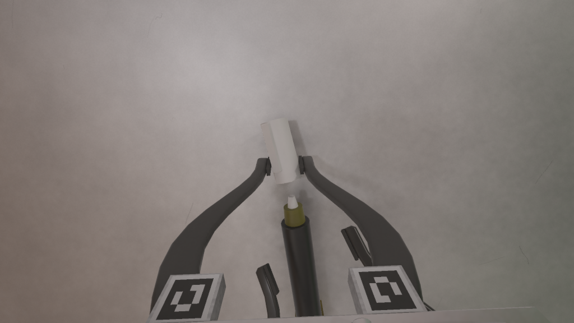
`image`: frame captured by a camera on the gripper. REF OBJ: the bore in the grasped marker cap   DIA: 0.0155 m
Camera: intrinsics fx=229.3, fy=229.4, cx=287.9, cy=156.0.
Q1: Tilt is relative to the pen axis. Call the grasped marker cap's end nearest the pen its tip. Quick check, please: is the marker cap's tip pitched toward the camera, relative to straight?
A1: Yes
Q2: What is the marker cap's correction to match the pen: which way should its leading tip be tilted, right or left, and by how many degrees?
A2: Left, 6 degrees
